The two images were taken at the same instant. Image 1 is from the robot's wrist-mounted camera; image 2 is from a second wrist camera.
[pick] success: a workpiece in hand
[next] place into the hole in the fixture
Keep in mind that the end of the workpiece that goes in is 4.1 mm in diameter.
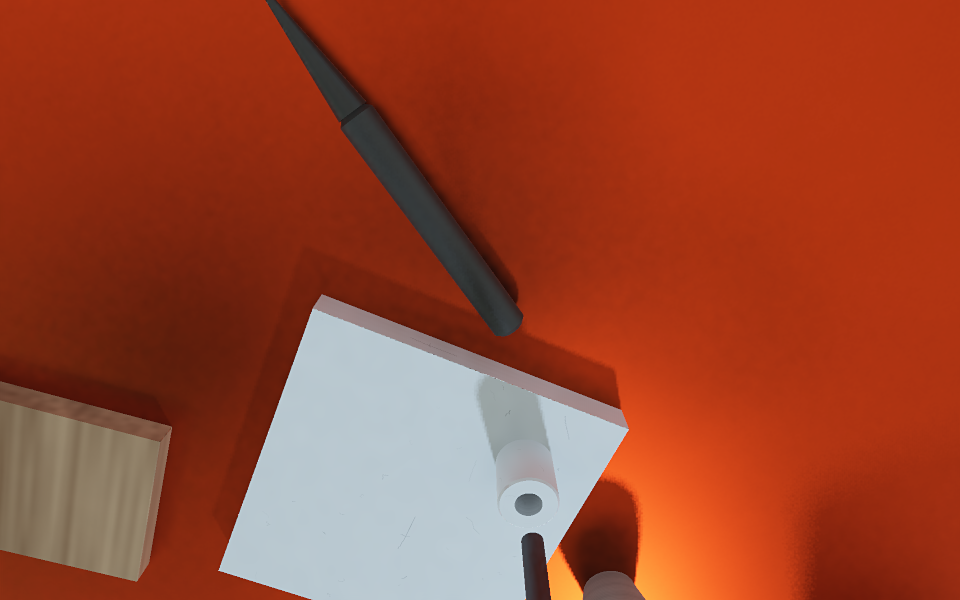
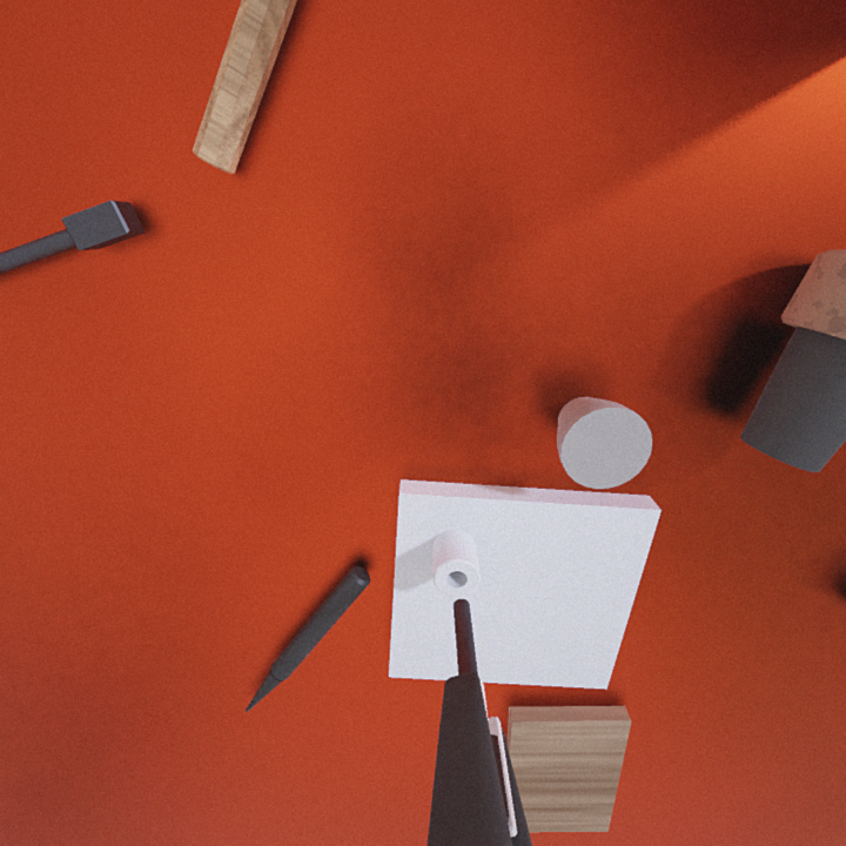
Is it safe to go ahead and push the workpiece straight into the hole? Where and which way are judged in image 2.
No. Move the workpiece 1 mm left. Then push it straight in.
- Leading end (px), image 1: [532, 541]
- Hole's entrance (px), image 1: [528, 504]
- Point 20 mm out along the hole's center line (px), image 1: [537, 585]
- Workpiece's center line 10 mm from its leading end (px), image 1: [537, 584]
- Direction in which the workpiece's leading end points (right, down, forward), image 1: [0.00, -0.38, 0.93]
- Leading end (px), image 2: [461, 605]
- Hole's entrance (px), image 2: [456, 579]
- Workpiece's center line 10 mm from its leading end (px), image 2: [464, 638]
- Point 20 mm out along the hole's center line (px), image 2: [462, 641]
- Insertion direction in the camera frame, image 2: [0.01, -0.38, 0.93]
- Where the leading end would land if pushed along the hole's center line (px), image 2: [459, 578]
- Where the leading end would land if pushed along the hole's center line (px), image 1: [528, 507]
